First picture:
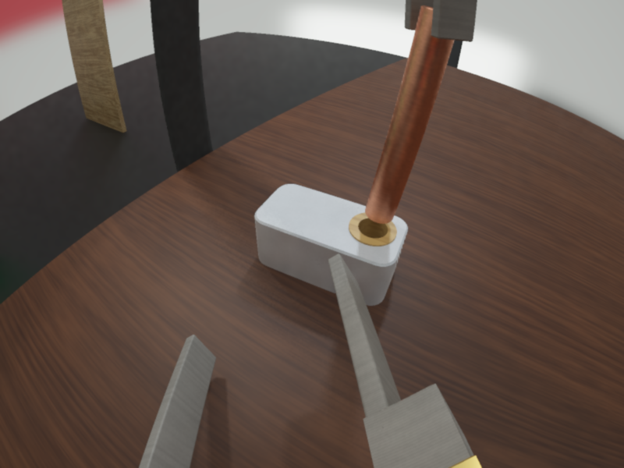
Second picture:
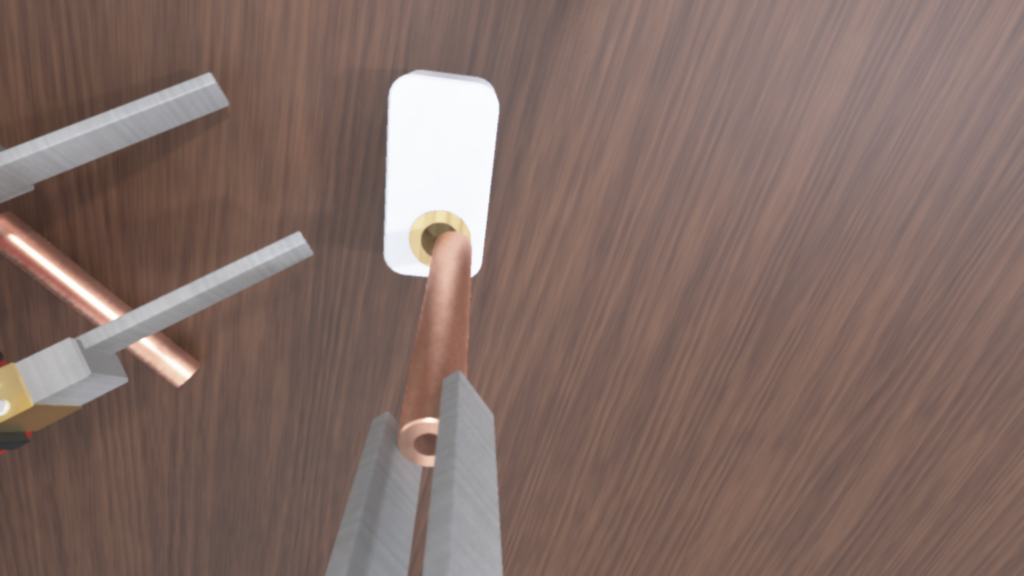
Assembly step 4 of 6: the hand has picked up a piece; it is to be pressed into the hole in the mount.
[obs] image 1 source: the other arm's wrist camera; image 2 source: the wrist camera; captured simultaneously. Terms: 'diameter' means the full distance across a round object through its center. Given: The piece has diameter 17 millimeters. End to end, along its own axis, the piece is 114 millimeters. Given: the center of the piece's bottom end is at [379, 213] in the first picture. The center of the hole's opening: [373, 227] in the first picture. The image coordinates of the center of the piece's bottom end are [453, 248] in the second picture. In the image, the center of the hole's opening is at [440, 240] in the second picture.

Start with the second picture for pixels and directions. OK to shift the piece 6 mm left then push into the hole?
Not yet. Swing the piece's rear end 5.2 degrees to the near side, pivoting on its leading end. Then make that move, and push it straight in.
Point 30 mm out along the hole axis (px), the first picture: [382, 184]
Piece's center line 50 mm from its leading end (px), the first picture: [404, 137]
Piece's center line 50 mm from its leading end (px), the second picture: [445, 310]
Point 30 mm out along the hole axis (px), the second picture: [435, 266]
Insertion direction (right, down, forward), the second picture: [-0.05, -0.42, 0.91]
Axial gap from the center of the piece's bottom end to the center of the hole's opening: 7 mm
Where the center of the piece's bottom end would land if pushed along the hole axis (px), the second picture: [453, 243]
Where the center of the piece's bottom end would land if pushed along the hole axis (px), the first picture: [377, 222]
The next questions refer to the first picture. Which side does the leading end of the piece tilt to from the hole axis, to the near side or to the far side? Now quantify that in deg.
Far side, 0.9 degrees
